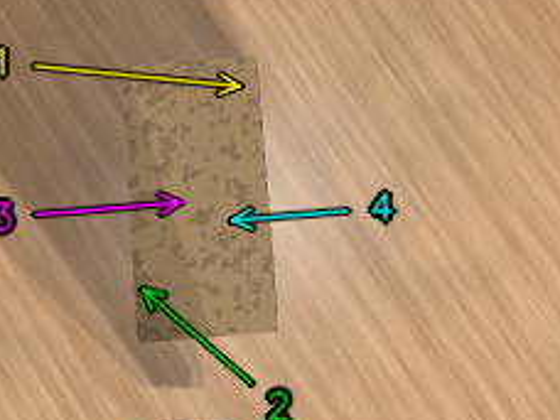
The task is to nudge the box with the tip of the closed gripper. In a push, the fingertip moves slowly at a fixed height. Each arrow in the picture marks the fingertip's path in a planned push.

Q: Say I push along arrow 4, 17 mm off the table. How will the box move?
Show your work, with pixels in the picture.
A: The push goes from [347, 210] to [232, 220].
In the picture, it goes mostly left.
The center of mass is at [203, 197].
The push's line passes below the center of mass.
Pushing left, below the center of mass, turns it clockwise.
Answer: It slides, and turns clockwise by about 15° (seen from above).
